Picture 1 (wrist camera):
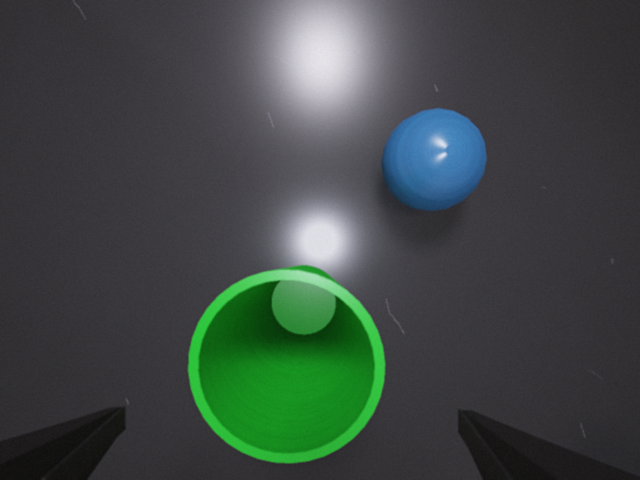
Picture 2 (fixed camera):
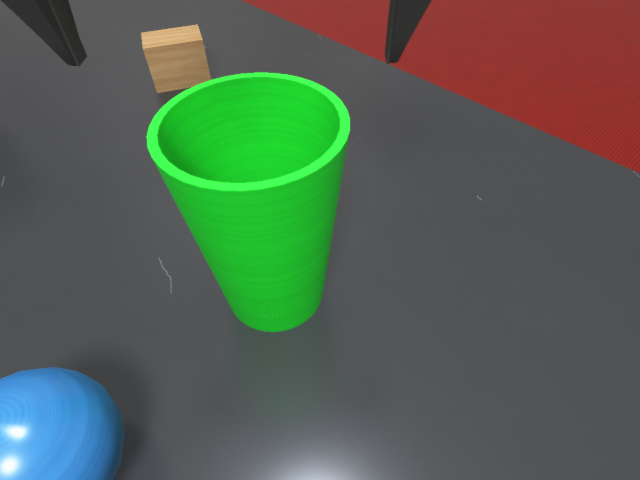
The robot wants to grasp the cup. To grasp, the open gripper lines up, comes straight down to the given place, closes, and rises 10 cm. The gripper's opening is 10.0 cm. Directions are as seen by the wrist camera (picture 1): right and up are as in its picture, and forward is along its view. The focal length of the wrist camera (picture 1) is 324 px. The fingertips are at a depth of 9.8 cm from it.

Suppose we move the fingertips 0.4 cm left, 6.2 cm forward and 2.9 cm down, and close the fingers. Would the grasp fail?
Yes
